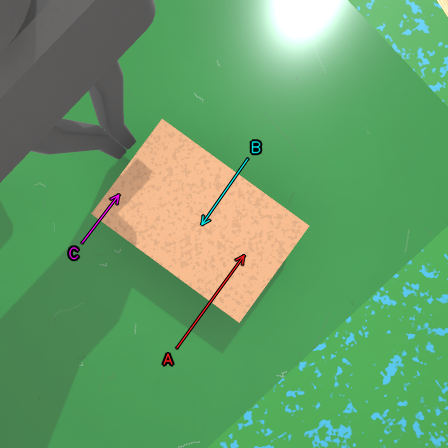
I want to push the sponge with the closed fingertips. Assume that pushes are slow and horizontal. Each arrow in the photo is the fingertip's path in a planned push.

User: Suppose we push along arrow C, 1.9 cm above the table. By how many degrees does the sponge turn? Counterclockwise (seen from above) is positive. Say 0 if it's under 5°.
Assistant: -17
